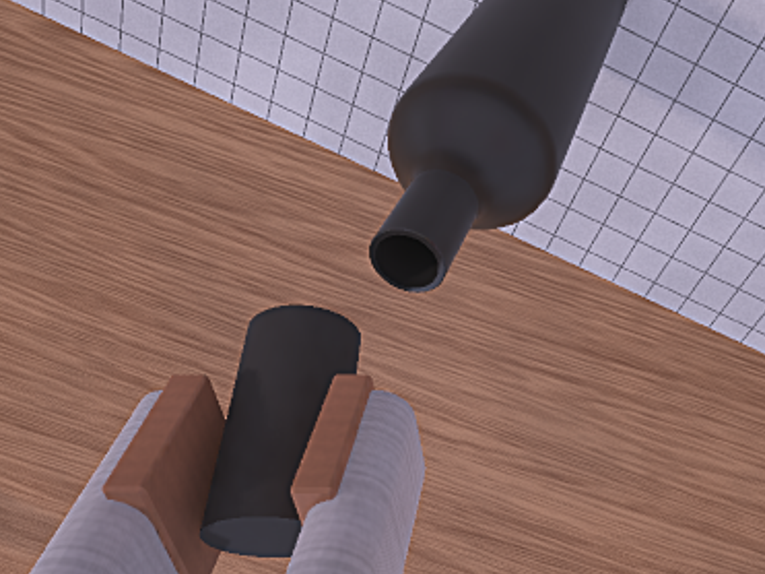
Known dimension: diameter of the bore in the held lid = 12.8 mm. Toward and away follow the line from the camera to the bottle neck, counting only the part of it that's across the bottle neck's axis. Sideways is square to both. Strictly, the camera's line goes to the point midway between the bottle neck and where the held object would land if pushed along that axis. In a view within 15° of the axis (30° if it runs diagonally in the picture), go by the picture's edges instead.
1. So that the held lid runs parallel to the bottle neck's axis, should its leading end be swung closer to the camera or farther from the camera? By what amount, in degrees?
Farther, 7°
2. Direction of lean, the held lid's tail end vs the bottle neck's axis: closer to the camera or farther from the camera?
Farther
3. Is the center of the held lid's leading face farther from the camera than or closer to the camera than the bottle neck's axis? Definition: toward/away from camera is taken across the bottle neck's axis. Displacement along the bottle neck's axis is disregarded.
Farther
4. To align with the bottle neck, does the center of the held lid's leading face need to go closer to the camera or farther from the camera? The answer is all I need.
Closer
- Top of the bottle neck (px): (406, 262)
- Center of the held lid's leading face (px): (305, 333)
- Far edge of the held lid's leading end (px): (288, 356)
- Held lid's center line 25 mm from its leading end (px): (275, 501)
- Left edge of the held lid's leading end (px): (249, 320)
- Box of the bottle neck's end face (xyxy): [368, 228, 445, 293]
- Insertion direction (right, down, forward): [0.18, -0.57, 0.81]
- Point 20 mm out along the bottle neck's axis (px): (347, 360)
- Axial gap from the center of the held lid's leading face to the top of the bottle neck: 4.7 mm
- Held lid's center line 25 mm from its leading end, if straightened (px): (211, 469)
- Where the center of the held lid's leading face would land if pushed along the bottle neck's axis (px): (319, 312)
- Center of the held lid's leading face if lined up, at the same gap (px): (394, 282)
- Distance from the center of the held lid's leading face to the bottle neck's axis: 19.5 mm
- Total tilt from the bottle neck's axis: 22°
